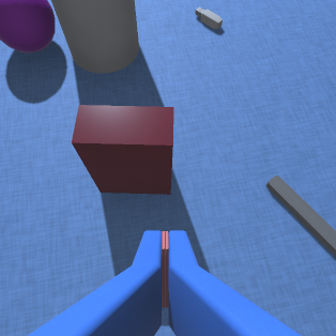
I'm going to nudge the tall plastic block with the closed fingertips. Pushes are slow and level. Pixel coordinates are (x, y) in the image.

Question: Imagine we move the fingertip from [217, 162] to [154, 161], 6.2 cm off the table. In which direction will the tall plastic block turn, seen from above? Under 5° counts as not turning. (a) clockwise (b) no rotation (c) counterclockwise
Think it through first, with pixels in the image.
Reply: In the image, it goes mostly left.
The center of mass is at [131, 156]. Projected to the push's height, it's at [128, 144].
The push's line passes below the center of mass.
Pushing left, below the center of mass, turns it clockwise.
Answer: a
